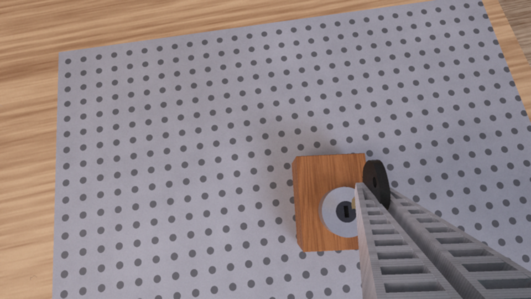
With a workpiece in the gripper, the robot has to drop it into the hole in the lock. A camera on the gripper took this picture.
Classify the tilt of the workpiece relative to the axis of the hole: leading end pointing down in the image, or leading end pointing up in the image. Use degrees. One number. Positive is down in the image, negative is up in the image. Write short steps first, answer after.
Leading end at (354, 206)
30 mm back along its center line: (368, 192)
If it were straight, that would be at (379, 208)
The difference has a component of 14.6 px up in the image
At about 2.44 px/mm, that's 14.6 / 2.44 = 6.0 mm
Its tail end leans asin(6.0 / 30) = 12° that way, so its leading end points down in the image
So: +12
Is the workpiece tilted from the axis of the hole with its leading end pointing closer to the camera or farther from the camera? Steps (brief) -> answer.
Leading end at (354, 206)
30 mm back along its center line: (368, 192)
If it were straight, that would be at (379, 208)
The difference has a component of 9.7 px closer to the camera
At about 2.42 px/mm, that's 9.7 / 2.42 = 4.0 mm
Its tail end leans asin(4.0 / 30) = 8° that way, so its leading end points farther from the camera
So: Farther
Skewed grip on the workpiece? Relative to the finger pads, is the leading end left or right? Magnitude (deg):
6° right
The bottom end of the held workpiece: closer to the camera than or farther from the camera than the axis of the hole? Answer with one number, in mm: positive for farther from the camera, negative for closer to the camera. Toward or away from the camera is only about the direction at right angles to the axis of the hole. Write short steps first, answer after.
Leading end at (354, 206), hole at (346, 211)
Gap along the axis ≈ 17.0 mm
Pushed straight in, it lands at (344, 206)
Its miss has a component of 2.2 px closer to the camera
Scale that way ≈ 1.68 px/mm
Offset = 2.2 / 1.68 = 1.3 mm
So: -1.3
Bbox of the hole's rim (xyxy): [343, 205, 349, 217]
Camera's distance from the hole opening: 15.9 cm
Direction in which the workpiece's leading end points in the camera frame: [0.12, 0.41, 0.90]
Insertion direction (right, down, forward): [0.01, 0.21, 0.98]
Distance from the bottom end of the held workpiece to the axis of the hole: 3.3 mm
